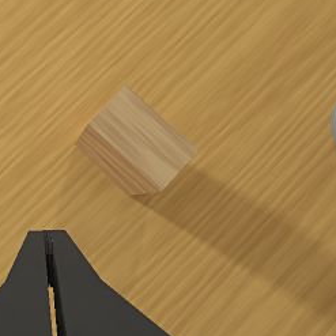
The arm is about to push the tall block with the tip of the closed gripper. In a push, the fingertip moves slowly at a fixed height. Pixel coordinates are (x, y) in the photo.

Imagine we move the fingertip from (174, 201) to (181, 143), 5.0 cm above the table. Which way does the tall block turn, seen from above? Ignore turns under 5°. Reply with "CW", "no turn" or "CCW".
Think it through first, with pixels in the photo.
In the photo, it goes mostly up.
The center of mass is at (127, 147). Projected to the push's height, it's at (132, 143).
The push's line passes right of the center of mass.
Pushing up, right of the center of mass, turns it counterclockwise.
Answer: CCW
